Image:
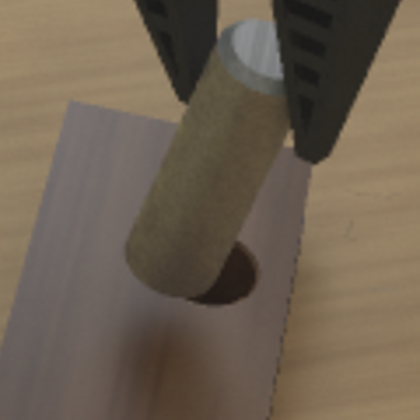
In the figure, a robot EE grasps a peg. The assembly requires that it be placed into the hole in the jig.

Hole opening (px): (208, 267)
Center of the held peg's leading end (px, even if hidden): (167, 267)
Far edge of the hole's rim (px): (215, 234)
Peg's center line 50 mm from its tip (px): (257, 79)
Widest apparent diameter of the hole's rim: 96 px
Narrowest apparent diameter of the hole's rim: 68 px
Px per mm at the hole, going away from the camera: 3.8
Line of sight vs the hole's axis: 45°
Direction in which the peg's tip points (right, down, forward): [-0.30, 0.65, 0.70]
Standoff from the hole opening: 8.8 mm
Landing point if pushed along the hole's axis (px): (160, 299)

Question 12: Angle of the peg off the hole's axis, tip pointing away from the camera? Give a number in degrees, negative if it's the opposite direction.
0

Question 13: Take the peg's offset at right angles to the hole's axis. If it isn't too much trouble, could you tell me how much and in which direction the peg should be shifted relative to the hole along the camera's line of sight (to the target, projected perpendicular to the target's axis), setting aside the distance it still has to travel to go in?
10.8 mm away from the camera

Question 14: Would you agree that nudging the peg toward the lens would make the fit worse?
Yes

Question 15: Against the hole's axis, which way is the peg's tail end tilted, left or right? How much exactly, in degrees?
Right, 10°

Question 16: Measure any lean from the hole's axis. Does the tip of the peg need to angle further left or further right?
Further right
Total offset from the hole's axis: 13.1 mm
